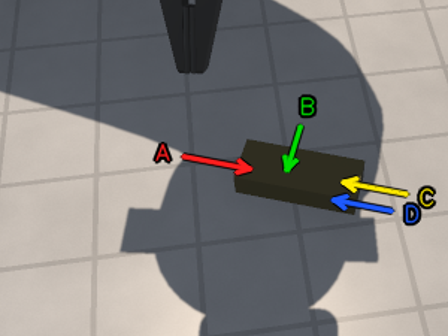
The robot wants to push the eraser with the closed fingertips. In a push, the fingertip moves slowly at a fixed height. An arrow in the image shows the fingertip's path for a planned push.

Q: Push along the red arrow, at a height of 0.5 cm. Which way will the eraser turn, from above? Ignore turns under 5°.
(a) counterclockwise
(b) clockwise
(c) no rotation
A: c

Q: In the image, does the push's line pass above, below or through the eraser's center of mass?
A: Through it

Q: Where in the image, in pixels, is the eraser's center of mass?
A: [300, 176]

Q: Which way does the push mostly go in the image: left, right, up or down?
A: right

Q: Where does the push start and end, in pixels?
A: From [183, 156] to [249, 168]
